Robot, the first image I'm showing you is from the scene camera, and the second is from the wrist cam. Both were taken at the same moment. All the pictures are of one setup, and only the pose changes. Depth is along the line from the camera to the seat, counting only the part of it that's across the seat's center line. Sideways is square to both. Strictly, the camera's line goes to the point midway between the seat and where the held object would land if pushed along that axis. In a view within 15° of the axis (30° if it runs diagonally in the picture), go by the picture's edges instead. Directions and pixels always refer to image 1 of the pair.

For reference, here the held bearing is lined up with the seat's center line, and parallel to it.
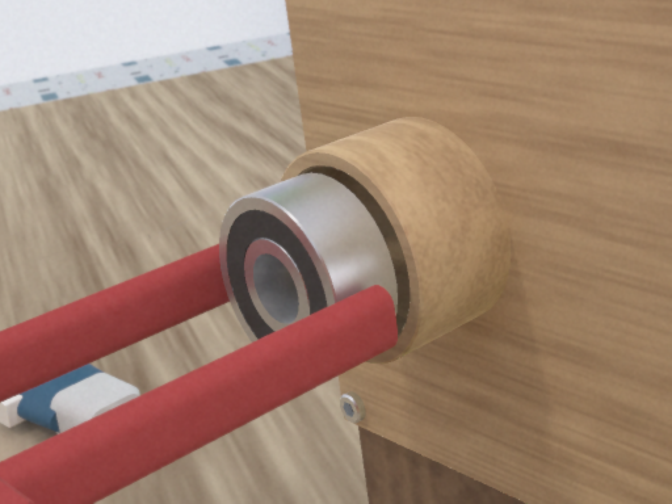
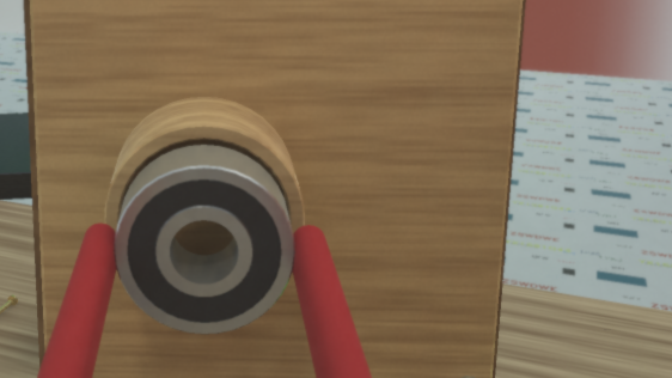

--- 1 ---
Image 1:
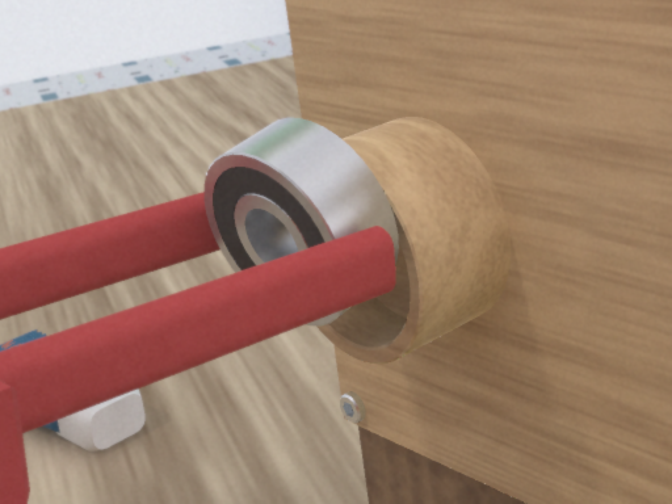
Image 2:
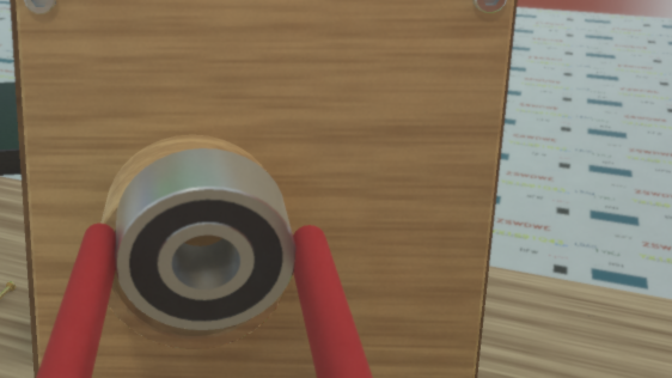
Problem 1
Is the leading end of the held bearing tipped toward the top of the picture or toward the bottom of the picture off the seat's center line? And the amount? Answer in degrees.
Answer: up, 11 degrees
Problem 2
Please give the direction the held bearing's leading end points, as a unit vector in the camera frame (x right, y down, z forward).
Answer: [0.62, -0.44, 0.65]

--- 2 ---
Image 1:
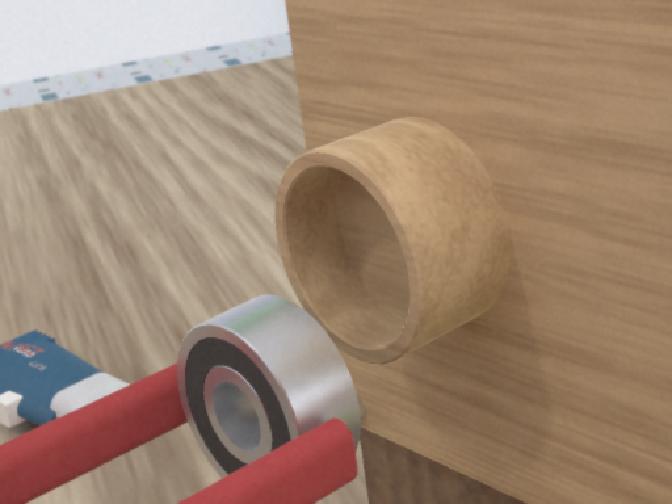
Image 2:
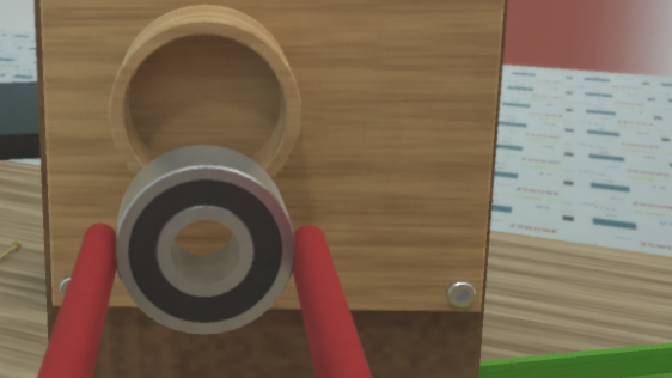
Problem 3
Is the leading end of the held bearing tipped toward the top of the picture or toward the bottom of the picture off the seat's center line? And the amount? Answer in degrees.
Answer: up, 1 degree
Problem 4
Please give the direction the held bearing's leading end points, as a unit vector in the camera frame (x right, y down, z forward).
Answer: [0.67, -0.27, 0.70]

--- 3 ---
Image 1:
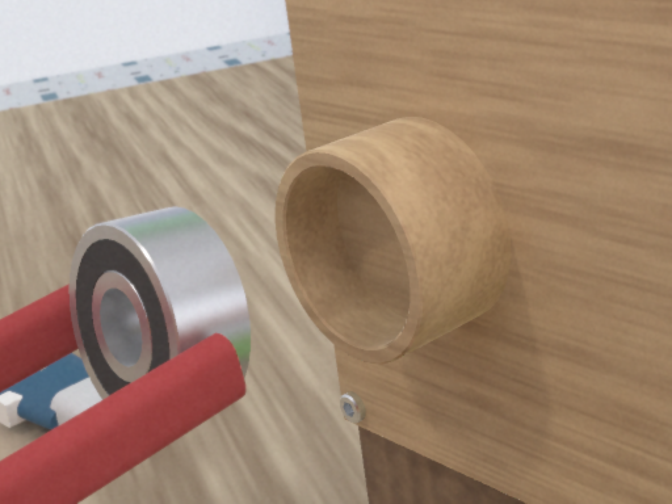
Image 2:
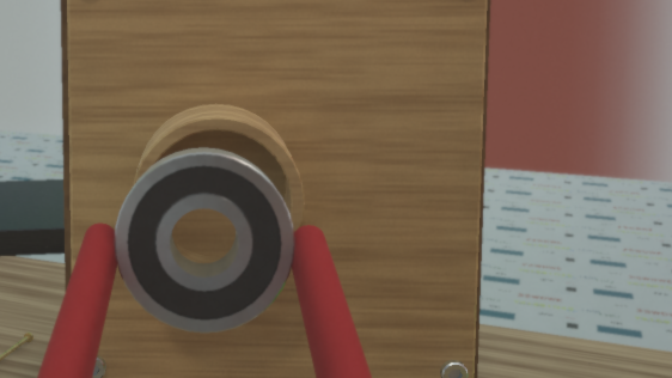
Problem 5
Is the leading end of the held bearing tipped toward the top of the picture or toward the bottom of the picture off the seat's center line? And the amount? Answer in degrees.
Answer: down, 6 degrees
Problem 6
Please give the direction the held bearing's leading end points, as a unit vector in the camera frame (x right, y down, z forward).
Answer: [0.71, -0.14, 0.69]

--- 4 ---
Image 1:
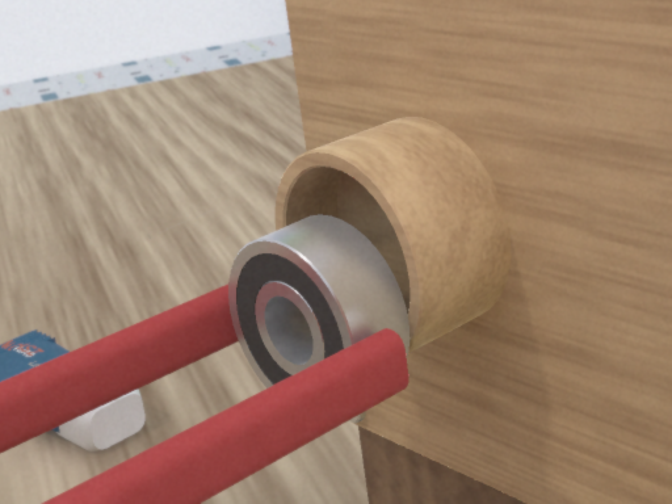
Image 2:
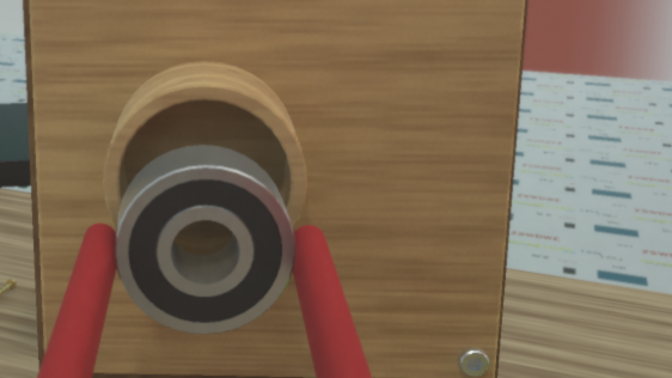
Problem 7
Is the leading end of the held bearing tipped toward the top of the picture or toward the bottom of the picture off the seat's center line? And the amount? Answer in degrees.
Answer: up, 1 degree
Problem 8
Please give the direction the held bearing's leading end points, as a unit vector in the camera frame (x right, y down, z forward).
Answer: [0.67, -0.27, 0.70]
